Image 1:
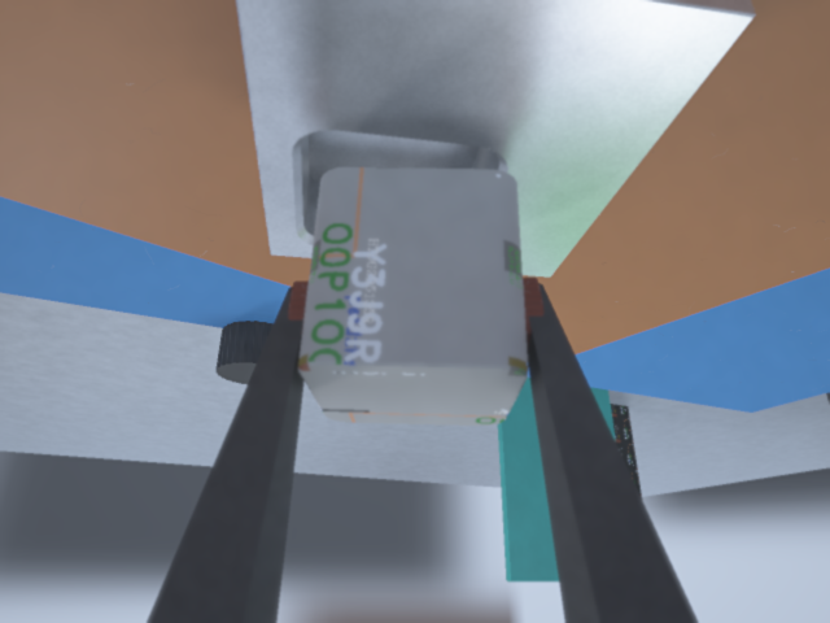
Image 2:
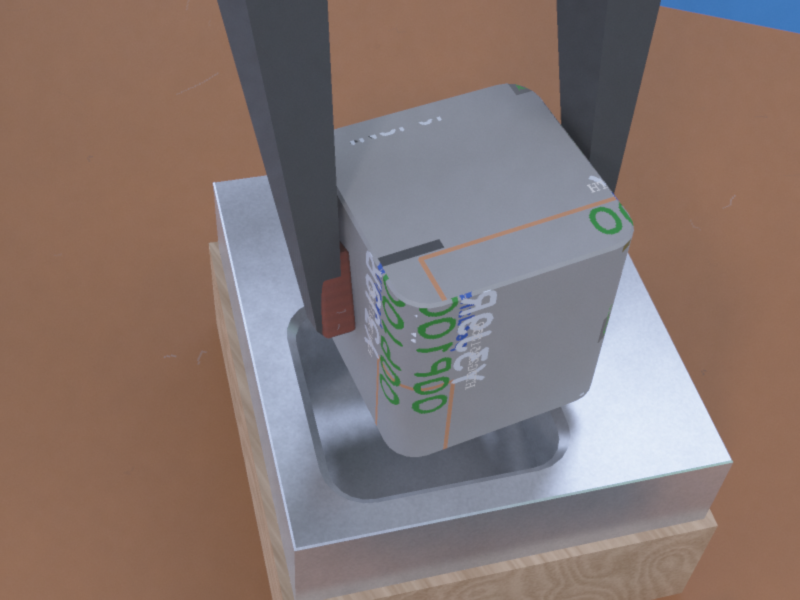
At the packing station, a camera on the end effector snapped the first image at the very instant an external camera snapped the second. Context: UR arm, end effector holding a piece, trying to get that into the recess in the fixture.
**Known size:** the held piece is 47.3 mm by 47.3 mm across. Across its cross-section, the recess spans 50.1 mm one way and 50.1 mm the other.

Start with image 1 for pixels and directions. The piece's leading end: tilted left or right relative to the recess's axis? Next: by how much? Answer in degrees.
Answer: Right, 1°

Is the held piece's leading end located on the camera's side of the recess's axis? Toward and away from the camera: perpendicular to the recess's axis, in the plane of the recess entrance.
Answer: Yes

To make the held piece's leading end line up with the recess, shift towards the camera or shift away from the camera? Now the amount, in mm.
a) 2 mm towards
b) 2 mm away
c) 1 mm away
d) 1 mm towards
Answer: b

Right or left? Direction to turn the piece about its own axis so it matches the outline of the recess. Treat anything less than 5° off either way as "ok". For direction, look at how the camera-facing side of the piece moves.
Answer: Right

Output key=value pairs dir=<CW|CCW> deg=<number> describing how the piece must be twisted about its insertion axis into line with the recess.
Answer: dir=CW deg=9
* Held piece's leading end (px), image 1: [419, 223]
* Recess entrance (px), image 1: [393, 204]
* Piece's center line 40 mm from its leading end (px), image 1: [414, 365]
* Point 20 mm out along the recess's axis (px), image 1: [392, 268]
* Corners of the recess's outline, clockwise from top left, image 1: [299, 132], [508, 155], [461, 257], [303, 244]
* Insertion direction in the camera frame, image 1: [0.00, -0.91, 0.42]
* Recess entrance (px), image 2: [424, 380]
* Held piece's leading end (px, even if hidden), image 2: [453, 343]
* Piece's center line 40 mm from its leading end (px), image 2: [467, 216]
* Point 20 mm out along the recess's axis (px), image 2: [432, 323]
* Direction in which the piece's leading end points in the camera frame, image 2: [-0.03, 0.63, 0.77]
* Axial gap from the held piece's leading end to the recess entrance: 7 mm
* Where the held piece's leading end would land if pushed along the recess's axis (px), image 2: [449, 364]
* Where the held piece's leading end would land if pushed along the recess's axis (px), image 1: [419, 200]
